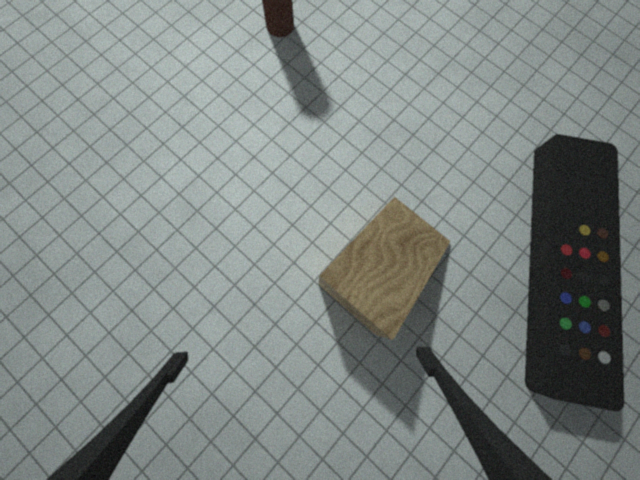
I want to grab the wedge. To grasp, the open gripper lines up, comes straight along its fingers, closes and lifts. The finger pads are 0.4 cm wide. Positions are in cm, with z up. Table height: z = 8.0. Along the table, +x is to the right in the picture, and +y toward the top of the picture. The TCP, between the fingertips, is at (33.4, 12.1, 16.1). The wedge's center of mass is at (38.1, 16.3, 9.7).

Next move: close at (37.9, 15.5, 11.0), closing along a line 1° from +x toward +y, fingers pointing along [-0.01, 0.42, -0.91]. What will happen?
It slips out of the fingers as they lift.
